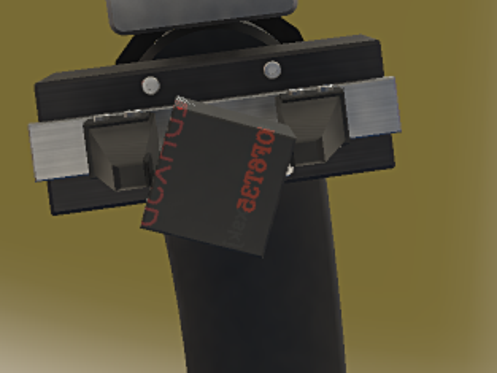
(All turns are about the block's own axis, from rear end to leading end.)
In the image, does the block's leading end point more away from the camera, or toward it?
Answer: Toward

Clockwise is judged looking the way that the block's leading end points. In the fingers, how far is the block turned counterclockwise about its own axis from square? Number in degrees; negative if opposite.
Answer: 23

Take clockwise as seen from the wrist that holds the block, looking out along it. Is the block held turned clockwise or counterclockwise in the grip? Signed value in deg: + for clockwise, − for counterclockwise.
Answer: -23

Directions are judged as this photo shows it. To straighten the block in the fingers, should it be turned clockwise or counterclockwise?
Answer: Counterclockwise

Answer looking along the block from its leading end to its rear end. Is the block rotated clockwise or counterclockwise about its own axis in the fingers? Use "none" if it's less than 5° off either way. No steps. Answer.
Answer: Clockwise
